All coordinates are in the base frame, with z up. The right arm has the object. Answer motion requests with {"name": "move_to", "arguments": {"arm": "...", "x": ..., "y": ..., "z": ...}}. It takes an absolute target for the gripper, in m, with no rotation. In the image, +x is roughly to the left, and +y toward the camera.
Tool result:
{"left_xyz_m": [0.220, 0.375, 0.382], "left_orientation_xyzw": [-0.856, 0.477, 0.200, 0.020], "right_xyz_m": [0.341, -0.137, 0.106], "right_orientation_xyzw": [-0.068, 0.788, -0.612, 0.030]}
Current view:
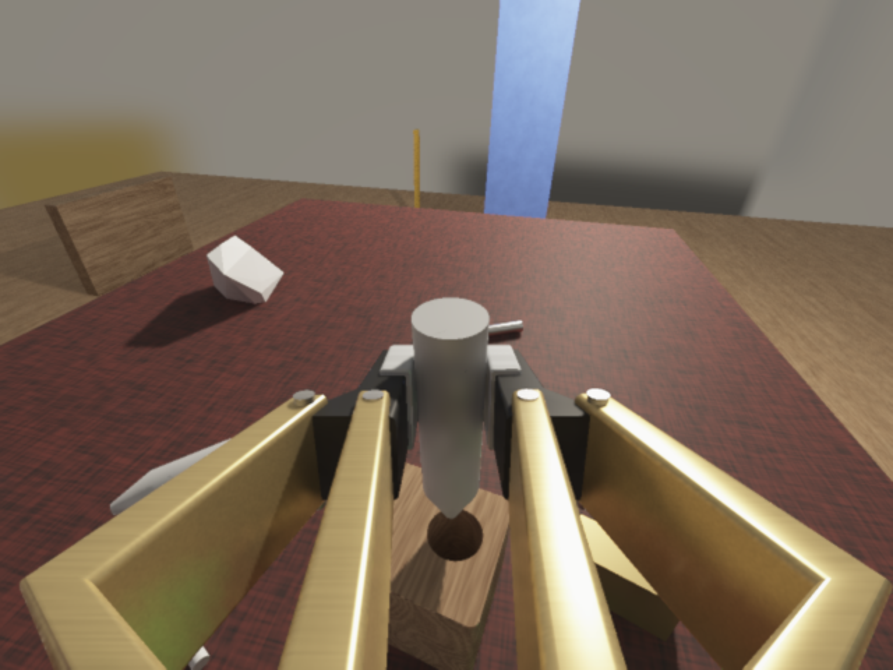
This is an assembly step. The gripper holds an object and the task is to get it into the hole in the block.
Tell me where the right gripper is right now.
[0.341, -0.137, 0.106]
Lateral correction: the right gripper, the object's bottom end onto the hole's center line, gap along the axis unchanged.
{"name": "move_to", "arguments": {"arm": "right", "x": 0.338, "y": -0.131, "z": 0.106}}
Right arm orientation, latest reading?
[-0.068, 0.788, -0.612, 0.030]
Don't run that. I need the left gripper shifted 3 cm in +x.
{"name": "move_to", "arguments": {"arm": "left", "x": 0.250, "y": 0.375, "z": 0.382}}
